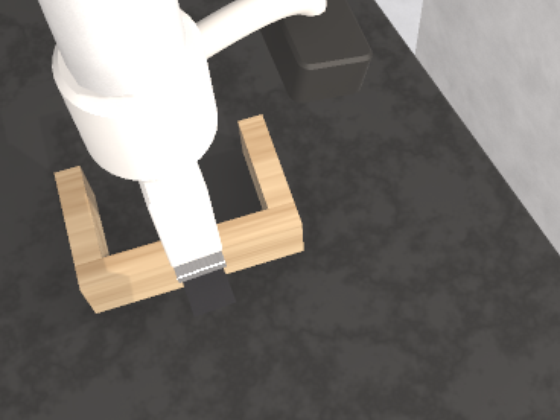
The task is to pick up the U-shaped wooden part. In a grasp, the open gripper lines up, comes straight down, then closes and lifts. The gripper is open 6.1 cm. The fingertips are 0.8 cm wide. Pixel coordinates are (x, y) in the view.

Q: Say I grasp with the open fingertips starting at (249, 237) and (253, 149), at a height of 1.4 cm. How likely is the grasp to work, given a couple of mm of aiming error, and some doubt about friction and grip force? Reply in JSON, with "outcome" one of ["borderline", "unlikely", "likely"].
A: {"outcome": "unlikely"}
